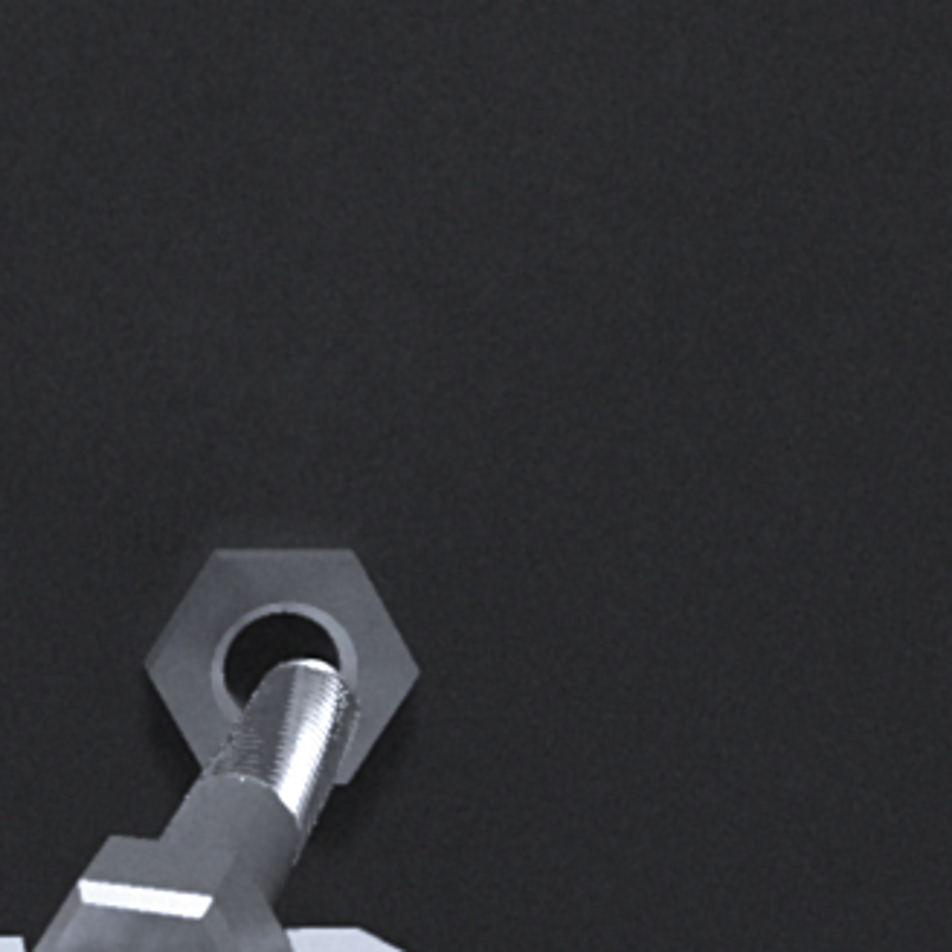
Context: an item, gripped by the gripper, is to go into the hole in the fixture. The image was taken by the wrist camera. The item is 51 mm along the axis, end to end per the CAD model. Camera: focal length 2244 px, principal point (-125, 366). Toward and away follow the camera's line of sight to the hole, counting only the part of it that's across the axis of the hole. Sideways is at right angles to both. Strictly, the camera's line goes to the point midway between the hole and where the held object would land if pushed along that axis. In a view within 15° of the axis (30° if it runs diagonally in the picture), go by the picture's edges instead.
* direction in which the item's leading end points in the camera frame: [0.35, -0.16, 0.92]
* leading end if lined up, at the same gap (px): (306, 709)
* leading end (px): (308, 709)
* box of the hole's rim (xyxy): [225, 616, 343, 728]
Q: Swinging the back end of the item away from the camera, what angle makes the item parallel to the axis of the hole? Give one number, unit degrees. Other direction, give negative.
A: 12.9
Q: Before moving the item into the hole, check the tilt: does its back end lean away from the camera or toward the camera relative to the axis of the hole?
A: toward
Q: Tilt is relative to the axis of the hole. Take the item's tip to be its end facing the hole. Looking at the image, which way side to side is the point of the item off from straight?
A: Right
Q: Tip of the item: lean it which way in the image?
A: Left
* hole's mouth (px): (284, 672)
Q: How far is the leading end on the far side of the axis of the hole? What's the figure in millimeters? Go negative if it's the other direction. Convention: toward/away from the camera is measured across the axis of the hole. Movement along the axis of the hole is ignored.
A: 0.1
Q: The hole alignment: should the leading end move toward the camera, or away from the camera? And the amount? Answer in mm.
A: 0.1 mm toward
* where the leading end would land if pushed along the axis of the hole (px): (286, 672)
